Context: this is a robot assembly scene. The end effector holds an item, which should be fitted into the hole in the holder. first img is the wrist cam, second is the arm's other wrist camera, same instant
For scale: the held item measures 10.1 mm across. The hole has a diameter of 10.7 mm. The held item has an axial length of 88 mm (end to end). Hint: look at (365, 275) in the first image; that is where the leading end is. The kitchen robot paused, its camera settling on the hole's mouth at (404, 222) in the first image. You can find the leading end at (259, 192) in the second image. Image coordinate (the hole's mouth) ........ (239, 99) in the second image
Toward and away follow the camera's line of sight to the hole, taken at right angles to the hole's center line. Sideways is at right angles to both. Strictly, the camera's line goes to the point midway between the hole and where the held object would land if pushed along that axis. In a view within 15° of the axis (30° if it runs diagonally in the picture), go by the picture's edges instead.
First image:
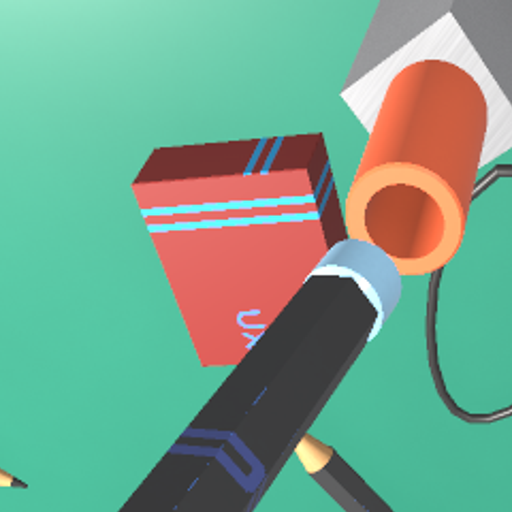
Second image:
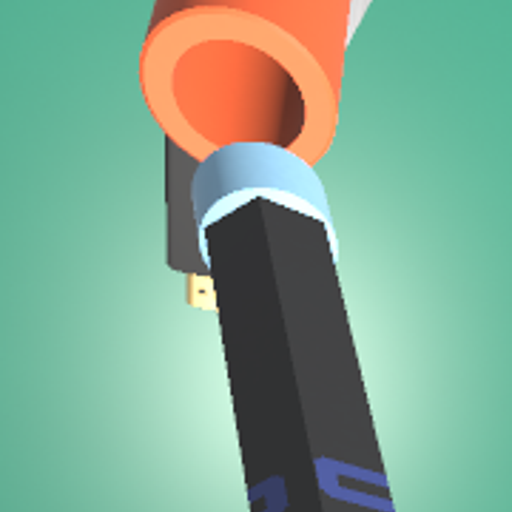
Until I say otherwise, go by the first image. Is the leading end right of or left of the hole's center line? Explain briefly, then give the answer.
Leading end at (365, 275), hole at (404, 222)
Gap along the axis ≈ 14.6 mm
Pushed straight in, it lands at (384, 214)
Its miss has a component of 21.6 px left
Scale that way ≈ 7.75 px/mm
Offset = 21.6 / 7.75 = 2.8 mm
Final answer: Left
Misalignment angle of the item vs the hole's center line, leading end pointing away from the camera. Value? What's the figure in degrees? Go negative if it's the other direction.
0
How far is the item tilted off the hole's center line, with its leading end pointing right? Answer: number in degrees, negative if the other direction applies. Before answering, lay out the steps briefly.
Leading end at (365, 275)
30 mm back along its center line: (263, 412)
If it were straight, that would be at (314, 434)
The difference has a component of 55.7 px left
At about 9.87 px/mm, that's 55.7 / 9.87 = 5.6 mm
Its back end leans asin(5.6 / 30) = 11° that way, so its leading end points right
Final answer: 11
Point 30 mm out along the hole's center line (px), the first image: (364, 359)
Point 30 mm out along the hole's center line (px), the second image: (200, 303)
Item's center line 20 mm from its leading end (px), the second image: (288, 338)
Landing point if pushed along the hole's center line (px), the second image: (274, 101)
